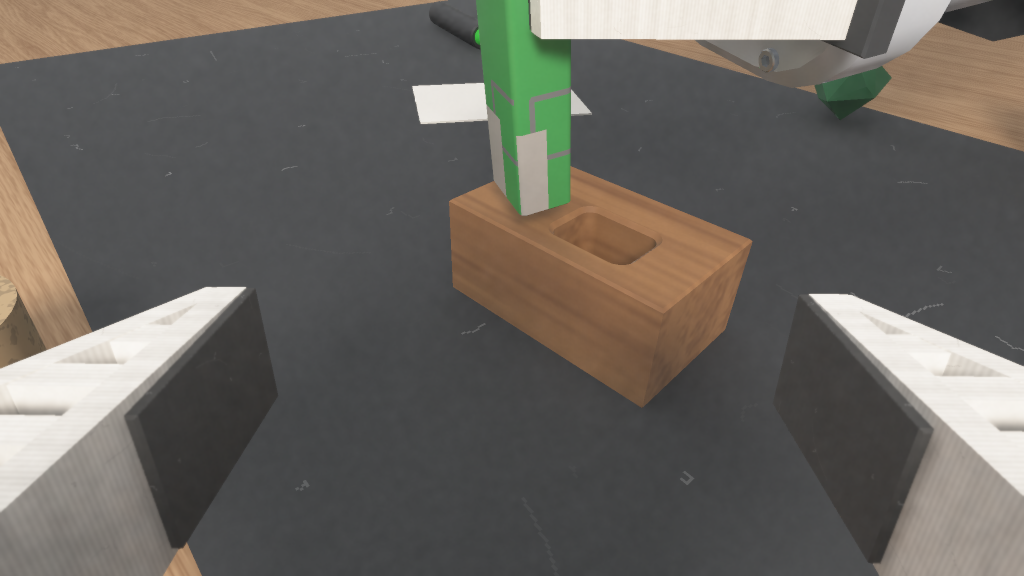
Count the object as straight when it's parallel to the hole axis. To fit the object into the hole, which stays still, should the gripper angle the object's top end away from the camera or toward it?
Angle the top end 6.7 degrees away from the camera.
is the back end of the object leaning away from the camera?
no
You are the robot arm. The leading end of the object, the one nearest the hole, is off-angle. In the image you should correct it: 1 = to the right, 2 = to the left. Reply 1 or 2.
2
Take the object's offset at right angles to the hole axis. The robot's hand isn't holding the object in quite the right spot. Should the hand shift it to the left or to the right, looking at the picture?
It should shift it to the right.
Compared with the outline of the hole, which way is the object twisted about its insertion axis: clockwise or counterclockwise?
It's twisted clockwise.
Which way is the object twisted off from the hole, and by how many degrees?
Clockwise, 23.6°
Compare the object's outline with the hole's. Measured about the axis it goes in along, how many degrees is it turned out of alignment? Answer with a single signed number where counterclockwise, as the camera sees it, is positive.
-23.6 degrees
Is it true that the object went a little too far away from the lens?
Yes
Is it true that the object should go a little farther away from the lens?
No
